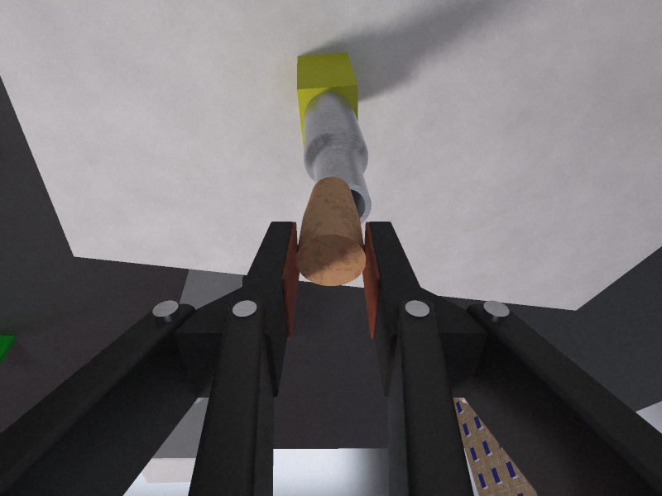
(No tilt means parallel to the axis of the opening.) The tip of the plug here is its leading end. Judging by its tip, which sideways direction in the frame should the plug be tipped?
Left
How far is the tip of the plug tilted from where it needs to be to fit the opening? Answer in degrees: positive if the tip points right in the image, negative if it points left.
+4°
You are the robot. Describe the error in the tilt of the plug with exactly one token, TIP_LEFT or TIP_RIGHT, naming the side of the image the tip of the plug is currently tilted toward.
TIP_RIGHT
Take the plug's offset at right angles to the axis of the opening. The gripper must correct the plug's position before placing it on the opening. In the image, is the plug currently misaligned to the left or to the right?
To the left
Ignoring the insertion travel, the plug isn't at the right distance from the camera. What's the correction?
Move it farther from the camera.
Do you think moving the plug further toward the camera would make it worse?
Yes
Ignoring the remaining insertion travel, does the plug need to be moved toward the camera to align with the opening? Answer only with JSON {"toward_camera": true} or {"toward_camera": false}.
{"toward_camera": false}
